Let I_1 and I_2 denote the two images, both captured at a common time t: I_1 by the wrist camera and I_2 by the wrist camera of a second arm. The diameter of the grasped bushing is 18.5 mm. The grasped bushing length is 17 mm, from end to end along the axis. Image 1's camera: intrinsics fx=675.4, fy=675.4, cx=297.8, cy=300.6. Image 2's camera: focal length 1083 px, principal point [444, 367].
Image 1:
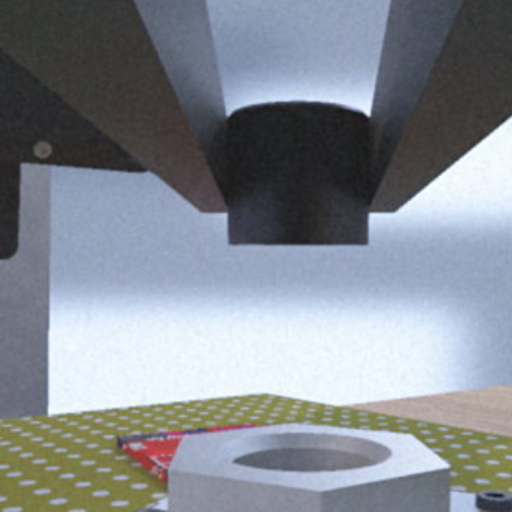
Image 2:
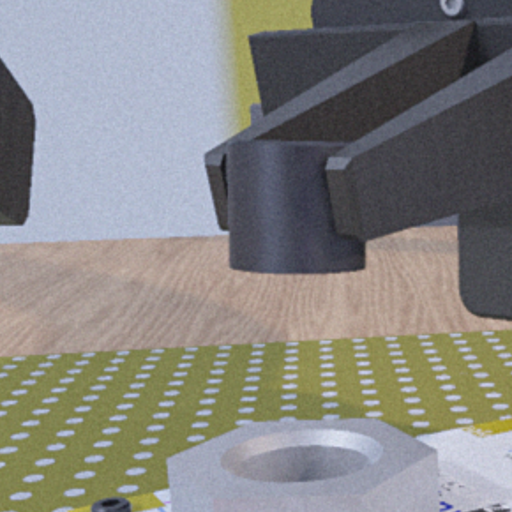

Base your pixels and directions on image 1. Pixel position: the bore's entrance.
[304, 449]
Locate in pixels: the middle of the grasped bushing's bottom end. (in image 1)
[298, 245]
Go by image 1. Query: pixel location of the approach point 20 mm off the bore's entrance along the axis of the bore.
[306, 298]
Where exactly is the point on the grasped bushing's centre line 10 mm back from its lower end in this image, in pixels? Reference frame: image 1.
[298, 168]
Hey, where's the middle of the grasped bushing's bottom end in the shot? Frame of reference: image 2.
[298, 266]
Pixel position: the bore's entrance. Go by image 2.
[302, 454]
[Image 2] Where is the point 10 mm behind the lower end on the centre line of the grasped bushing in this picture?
[297, 192]
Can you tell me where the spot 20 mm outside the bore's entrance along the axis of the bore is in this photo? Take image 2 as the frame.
[293, 316]
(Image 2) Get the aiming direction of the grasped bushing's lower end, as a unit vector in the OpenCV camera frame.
[-0.02, 0.98, 0.20]
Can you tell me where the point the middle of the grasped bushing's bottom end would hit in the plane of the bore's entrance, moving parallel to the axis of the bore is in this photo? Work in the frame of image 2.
[309, 454]
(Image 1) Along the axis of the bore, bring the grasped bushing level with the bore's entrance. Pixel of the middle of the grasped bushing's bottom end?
[296, 450]
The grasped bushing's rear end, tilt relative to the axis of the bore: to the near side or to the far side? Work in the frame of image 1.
Near side
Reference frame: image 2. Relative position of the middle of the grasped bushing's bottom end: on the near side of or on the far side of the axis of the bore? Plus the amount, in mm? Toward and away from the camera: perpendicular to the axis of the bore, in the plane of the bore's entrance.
0.5 mm to the near side
